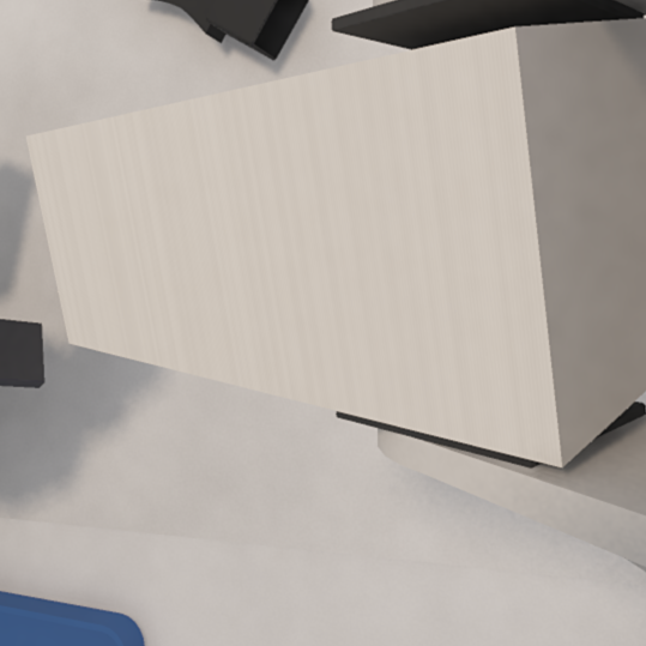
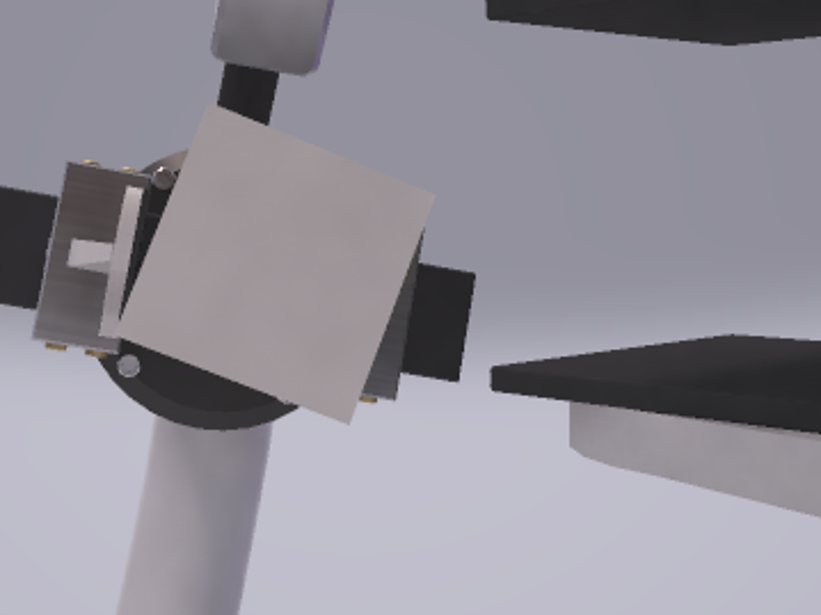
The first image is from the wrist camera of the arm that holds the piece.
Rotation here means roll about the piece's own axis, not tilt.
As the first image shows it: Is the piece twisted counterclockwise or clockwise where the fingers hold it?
counterclockwise
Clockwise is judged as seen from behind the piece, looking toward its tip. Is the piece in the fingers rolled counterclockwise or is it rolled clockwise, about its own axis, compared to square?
counterclockwise
